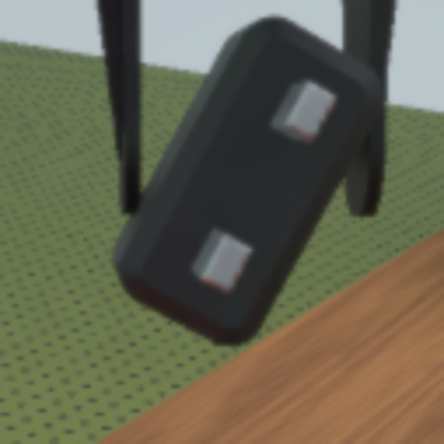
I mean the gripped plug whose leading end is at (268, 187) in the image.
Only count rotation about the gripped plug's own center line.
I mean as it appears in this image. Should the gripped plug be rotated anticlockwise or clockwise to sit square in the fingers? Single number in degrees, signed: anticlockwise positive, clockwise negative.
29
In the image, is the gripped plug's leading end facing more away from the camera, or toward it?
Toward
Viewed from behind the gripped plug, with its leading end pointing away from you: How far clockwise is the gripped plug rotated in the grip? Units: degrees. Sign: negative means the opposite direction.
-29
